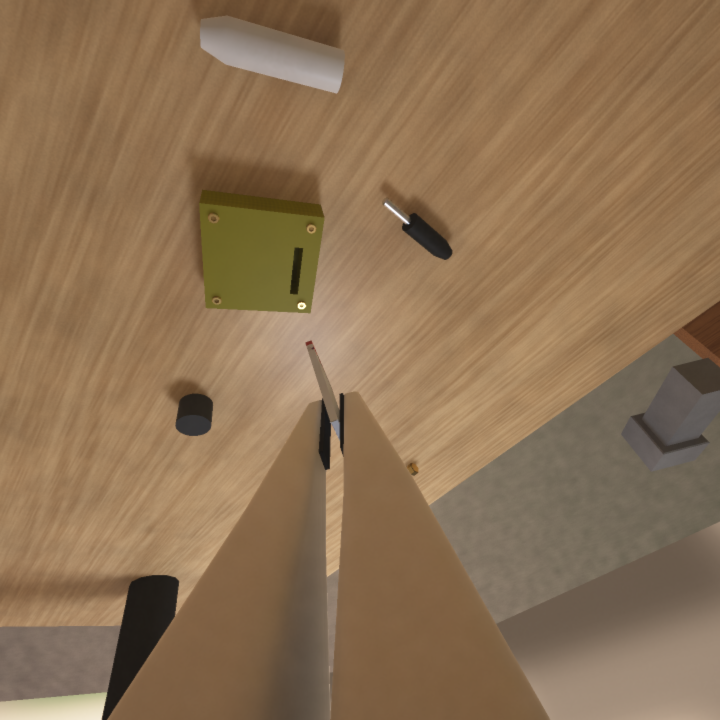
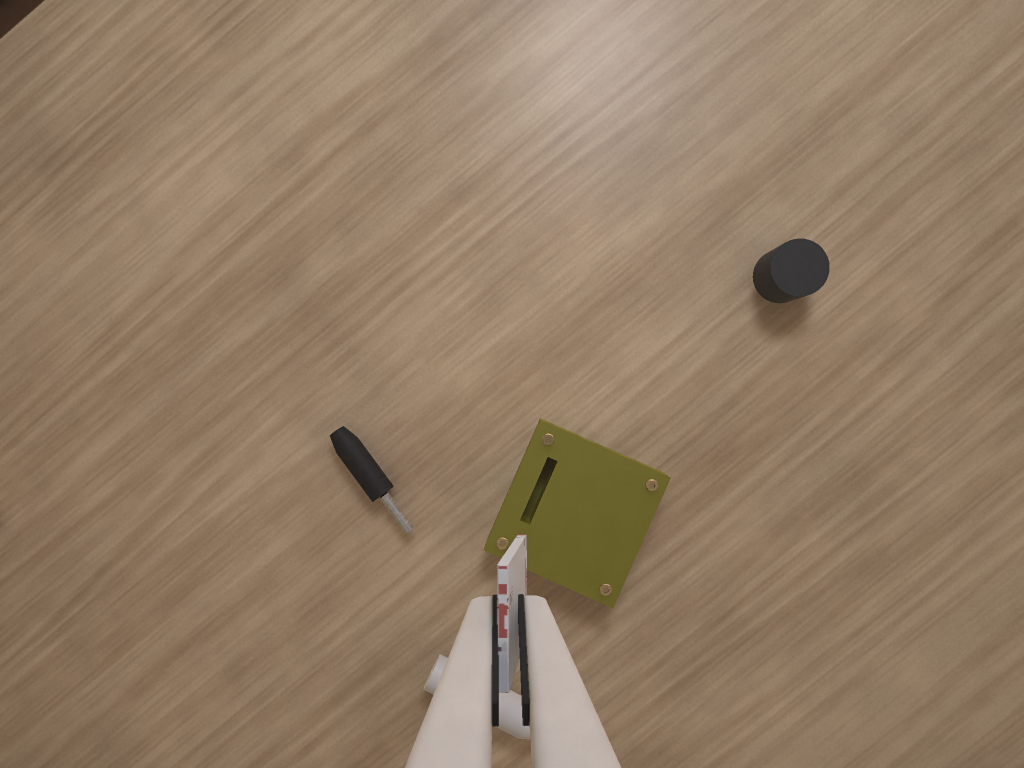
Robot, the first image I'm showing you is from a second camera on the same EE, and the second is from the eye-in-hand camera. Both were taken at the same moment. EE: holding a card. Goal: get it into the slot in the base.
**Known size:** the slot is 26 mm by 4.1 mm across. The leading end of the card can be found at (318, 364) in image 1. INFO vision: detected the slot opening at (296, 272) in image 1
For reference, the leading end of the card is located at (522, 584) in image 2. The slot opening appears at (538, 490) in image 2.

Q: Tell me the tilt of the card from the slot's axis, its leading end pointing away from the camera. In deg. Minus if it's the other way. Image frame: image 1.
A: -2
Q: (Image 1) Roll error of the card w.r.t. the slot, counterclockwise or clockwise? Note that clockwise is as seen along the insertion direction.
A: counterclockwise
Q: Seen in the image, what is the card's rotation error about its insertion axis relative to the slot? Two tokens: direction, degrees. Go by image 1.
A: anticlockwise 24
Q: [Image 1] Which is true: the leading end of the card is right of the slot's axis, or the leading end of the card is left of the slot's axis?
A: right
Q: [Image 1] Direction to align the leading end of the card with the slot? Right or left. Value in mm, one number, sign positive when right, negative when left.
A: -3.0
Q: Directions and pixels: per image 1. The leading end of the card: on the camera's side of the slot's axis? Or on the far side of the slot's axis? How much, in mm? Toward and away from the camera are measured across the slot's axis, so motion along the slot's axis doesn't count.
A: camera's side, 10.2 mm
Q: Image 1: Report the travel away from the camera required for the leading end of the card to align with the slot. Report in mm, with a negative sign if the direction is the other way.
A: 10.2
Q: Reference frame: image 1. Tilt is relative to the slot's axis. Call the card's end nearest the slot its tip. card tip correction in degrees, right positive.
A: 6
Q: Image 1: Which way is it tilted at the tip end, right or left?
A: left
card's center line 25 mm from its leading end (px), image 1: (338, 423)
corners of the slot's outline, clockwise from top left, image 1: (294, 247), (303, 248), (297, 294), (289, 294)
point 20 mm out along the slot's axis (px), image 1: (299, 295)
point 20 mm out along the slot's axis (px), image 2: (539, 500)
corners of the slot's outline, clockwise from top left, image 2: (547, 456), (557, 461), (529, 524), (519, 520)
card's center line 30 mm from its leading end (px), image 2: (504, 625)
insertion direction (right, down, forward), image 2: [0.03, 0.01, 1.00]
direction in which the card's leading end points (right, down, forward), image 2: [0.14, 0.06, 0.99]
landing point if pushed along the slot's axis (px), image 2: (526, 516)
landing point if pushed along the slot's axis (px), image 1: (299, 252)
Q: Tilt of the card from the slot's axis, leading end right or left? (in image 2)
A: right
